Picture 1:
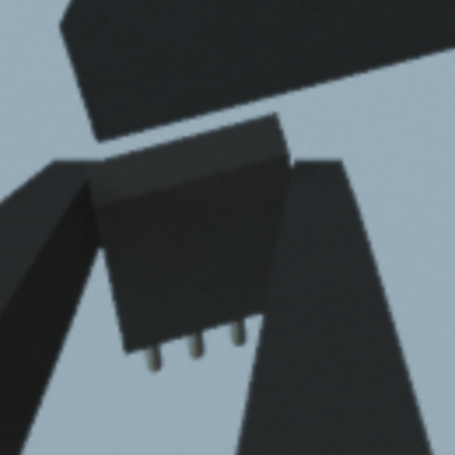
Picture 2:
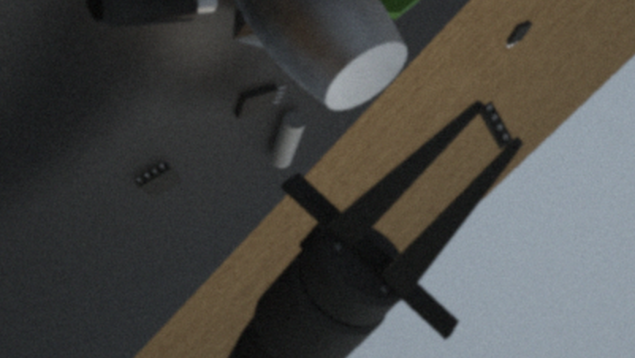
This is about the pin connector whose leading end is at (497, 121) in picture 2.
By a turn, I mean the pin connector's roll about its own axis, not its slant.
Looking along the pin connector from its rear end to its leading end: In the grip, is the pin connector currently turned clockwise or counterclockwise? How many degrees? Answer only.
counterclockwise, 17°
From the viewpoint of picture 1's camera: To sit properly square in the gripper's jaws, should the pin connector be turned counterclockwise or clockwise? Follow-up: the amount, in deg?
clockwise, 17°
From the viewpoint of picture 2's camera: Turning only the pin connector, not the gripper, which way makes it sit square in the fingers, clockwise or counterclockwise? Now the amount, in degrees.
counterclockwise, 17°
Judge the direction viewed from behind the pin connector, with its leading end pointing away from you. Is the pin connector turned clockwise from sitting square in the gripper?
no
